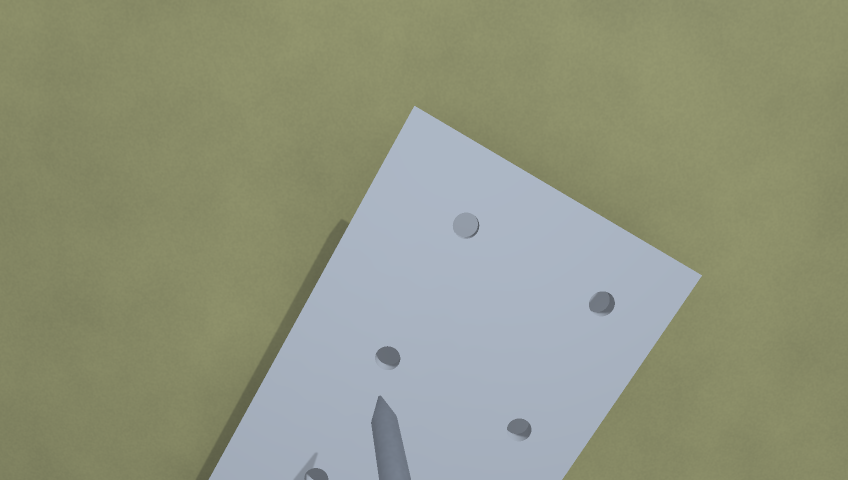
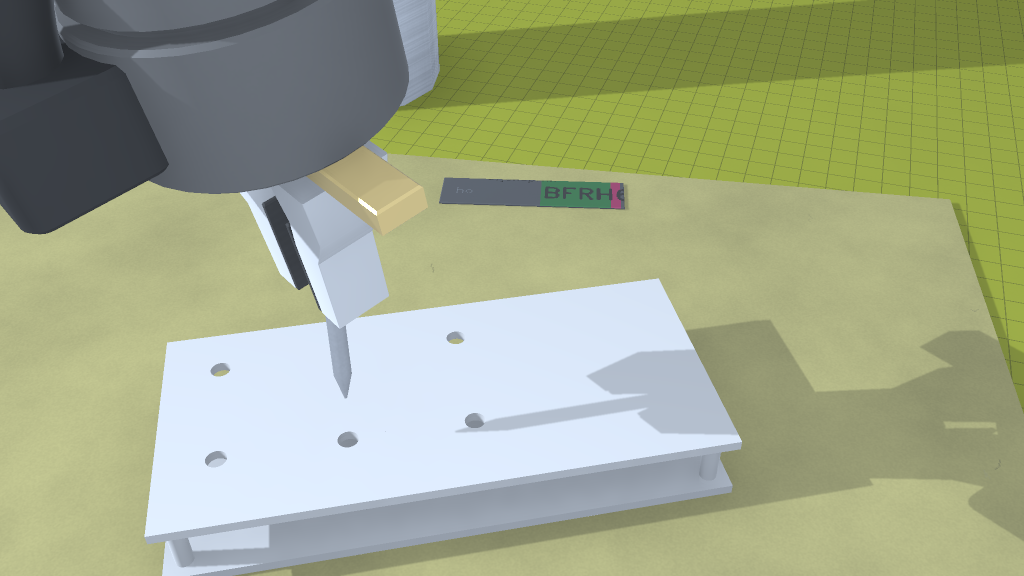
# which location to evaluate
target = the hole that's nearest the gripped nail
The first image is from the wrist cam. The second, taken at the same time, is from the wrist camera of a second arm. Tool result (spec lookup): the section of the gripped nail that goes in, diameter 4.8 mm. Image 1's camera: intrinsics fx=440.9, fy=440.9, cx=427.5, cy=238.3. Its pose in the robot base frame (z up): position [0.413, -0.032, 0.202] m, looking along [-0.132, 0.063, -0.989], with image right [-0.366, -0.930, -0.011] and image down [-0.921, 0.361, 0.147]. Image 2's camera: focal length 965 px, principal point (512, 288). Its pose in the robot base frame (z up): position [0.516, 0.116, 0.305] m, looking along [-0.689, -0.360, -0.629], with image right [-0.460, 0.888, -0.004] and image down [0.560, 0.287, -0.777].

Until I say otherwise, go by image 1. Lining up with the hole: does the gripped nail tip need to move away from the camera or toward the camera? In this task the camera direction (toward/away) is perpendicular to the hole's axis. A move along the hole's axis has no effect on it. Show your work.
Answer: Image 1: tip at (379, 397), hole at (387, 358)
Image 2: tip at (345, 397), hole at (348, 439)
Let g be the gap along the axis, d the offset away from image 1's camera, and s the offset to the right in image 1
s ≈ 0.3 mm
In image 1 it looks 7.4 mm out along the axis: 0.41 g + 0.91 d = 7.4
In image 2 it looks 10.9 mm out along the axis: 0.68 g + 0.17 d + 0.71 s = 10.9
Solving: g = 15.4 mm, d = 1.2 mm
Final answer: toward
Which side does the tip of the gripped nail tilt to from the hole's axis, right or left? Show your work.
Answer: Tip at (379, 397)
20 mm back along its center line: (394, 477)
If it were straight, that would be at (364, 463)
The difference has a component of 33.1 px right
At about 6.58 px/mm, that's 33.1 / 6.58 = 5.0 mm
Its back end leans asin(5.0 / 20) = 14° that way, so its tip points left
Final answer: left
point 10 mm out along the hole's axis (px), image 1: (382, 378)
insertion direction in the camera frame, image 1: [0.01, -0.15, 0.99]
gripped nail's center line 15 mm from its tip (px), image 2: (339, 347)
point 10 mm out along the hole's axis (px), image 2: (344, 414)
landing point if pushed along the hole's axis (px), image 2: (352, 437)
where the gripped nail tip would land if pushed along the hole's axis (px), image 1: (387, 363)
